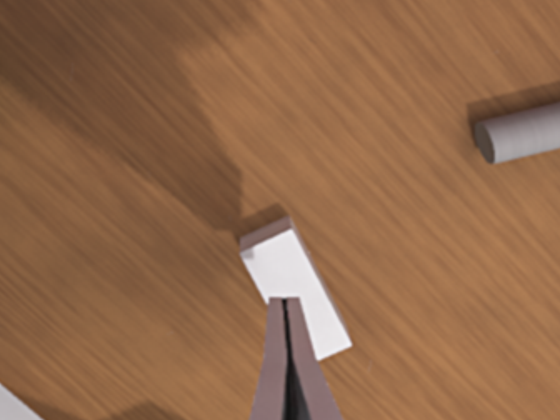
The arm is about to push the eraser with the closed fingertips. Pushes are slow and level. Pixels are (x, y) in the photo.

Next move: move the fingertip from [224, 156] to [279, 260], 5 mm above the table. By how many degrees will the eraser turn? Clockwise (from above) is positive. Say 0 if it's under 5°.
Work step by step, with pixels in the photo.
In the photo, it goes mostly down.
The center of mass is at [295, 291].
The push's line passes through the center of mass.
Pushing down, through the center of mass, slides it with almost no turn.
Answer: 0
